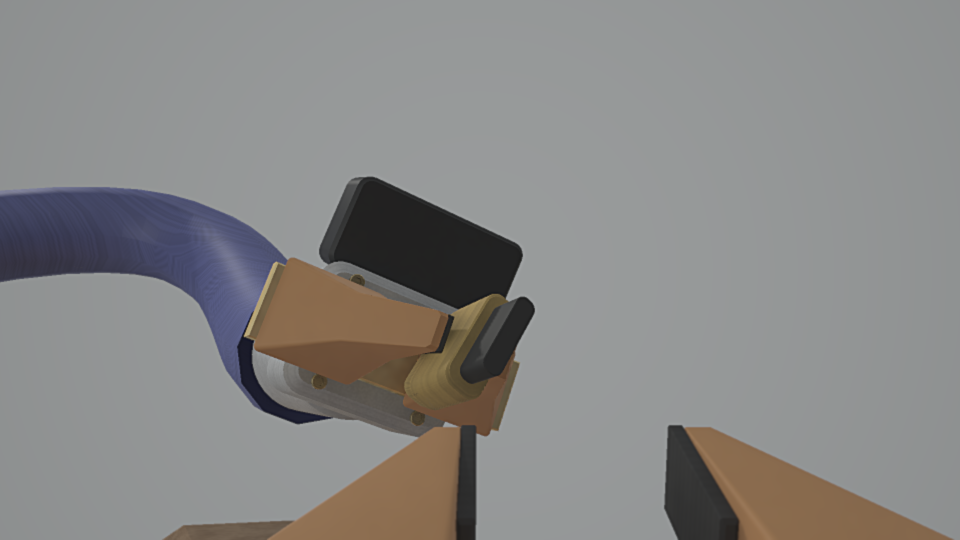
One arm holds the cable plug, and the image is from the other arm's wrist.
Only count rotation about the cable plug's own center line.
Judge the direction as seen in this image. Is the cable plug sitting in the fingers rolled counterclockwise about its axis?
no
